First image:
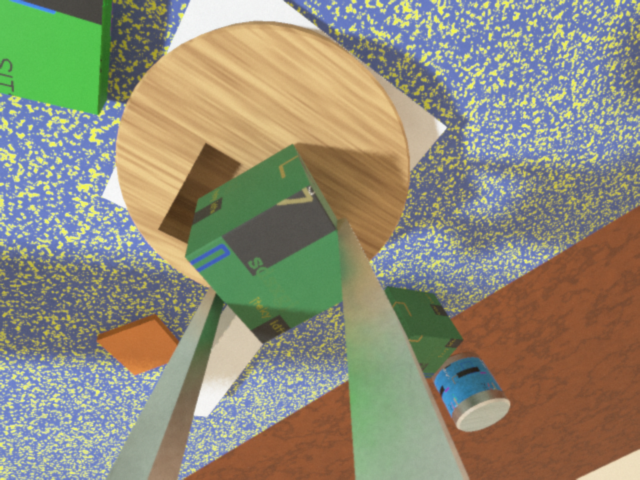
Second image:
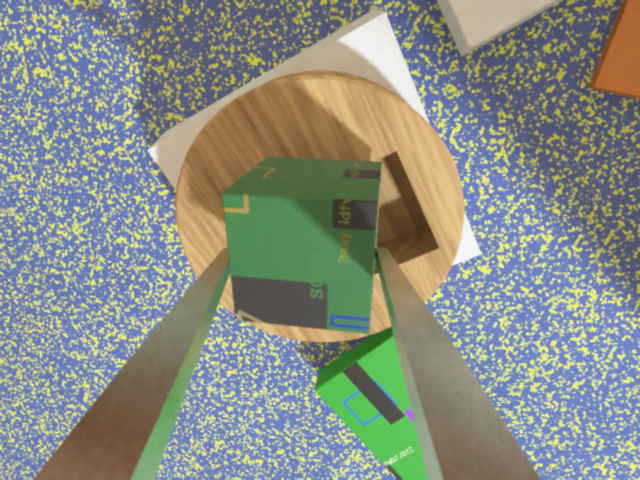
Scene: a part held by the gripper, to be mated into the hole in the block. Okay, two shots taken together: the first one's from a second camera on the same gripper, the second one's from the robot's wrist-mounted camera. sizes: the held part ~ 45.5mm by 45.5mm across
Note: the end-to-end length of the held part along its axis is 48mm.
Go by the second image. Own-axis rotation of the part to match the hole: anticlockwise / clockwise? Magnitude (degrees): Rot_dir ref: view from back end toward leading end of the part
Anticlockwise, 28°
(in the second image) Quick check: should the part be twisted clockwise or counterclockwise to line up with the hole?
counterclockwise
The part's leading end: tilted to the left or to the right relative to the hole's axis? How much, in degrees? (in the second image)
Right, 7°
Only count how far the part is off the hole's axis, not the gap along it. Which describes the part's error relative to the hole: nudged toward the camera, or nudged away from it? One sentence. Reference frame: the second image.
It's nudged toward the camera.
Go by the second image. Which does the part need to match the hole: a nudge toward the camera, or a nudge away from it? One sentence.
It needs a nudge away from the camera.
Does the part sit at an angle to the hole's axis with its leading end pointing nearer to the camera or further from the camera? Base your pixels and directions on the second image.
Further
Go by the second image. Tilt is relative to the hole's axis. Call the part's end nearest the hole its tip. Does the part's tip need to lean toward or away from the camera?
It needs to lean toward the camera.
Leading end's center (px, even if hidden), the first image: [273, 213]
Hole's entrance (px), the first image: [230, 215]
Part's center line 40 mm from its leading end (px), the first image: [282, 261]
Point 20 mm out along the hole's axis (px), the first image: [224, 238]
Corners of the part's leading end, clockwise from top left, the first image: [200, 199], [292, 144], [340, 226], [258, 272]
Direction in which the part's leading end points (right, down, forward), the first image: [-0.17, -0.48, 0.86]
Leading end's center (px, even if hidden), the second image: [323, 213]
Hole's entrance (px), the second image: [366, 225]
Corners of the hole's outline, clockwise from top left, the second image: [290, 202], [396, 150], [439, 248], [341, 288]
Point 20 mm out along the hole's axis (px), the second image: [369, 246]
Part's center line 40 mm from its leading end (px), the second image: [303, 256]
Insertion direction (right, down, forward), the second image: [0.05, -0.44, 0.90]
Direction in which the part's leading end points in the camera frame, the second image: [0.16, -0.41, 0.90]
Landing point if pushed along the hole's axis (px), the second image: [323, 209]
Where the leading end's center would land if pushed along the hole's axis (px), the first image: [274, 209]
